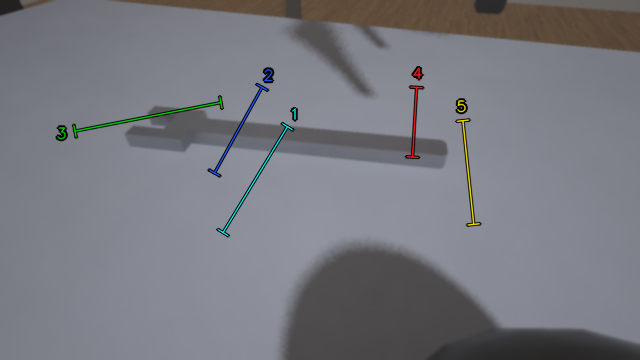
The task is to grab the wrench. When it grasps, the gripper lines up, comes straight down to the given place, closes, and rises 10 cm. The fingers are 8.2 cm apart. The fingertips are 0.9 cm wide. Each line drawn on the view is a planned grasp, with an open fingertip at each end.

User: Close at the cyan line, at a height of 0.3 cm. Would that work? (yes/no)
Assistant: yes
